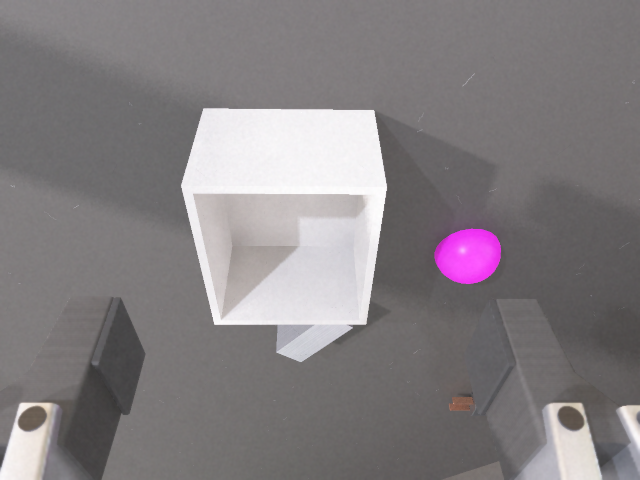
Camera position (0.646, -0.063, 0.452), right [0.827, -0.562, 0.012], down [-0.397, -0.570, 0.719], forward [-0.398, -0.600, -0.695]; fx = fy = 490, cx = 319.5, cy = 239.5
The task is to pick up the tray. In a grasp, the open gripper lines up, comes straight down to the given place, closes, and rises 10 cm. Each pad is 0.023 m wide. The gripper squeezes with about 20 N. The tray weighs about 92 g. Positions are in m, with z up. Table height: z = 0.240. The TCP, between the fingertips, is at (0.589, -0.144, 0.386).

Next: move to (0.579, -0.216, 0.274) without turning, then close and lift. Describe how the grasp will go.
It's held firmly, and lifts cleanly.

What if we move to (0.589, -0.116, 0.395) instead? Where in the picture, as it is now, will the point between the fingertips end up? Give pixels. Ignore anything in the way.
(221, 297)

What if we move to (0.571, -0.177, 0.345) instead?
(320, 288)

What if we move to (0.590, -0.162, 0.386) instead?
(350, 358)

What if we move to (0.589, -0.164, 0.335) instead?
(342, 227)
